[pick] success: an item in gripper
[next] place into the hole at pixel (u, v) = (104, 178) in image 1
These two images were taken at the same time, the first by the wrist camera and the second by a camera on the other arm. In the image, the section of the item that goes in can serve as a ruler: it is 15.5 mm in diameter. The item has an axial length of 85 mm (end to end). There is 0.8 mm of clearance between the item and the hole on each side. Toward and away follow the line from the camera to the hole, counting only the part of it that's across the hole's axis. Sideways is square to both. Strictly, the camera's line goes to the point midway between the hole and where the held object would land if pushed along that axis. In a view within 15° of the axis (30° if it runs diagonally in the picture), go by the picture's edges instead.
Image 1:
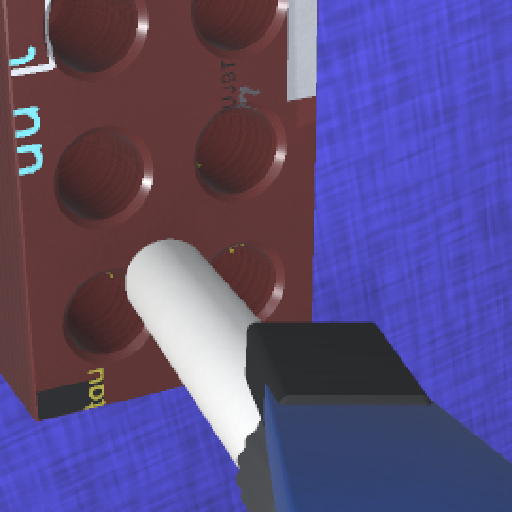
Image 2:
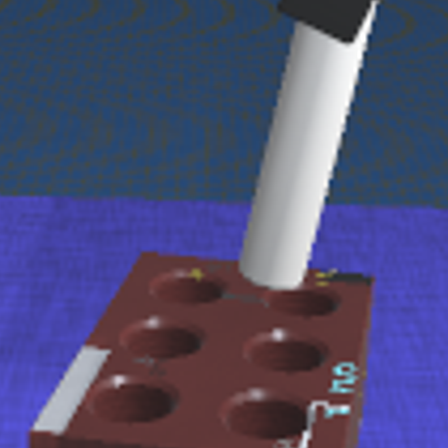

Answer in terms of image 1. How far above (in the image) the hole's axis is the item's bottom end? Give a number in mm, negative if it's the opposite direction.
-7.2
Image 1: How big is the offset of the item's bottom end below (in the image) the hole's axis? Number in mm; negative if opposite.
+7.2
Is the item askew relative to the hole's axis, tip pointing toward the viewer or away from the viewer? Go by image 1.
away
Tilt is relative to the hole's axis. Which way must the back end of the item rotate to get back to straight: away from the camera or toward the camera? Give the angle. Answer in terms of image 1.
Away from the camera, 9°
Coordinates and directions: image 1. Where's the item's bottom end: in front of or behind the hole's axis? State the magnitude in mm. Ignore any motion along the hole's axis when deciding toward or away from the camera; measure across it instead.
17.1 mm behind
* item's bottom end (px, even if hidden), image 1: (165, 277)
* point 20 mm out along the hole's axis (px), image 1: (149, 212)
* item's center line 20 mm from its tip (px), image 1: (195, 318)
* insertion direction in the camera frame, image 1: [-0.35, -0.35, 0.87]
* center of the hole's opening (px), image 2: (286, 351)
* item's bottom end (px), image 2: (270, 274)
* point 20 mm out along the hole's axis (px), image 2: (291, 269)
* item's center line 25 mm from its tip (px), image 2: (294, 179)
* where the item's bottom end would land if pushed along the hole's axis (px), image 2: (267, 314)
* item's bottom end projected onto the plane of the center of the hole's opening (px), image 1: (141, 258)
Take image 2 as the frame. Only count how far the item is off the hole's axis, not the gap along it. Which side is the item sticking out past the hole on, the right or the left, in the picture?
left
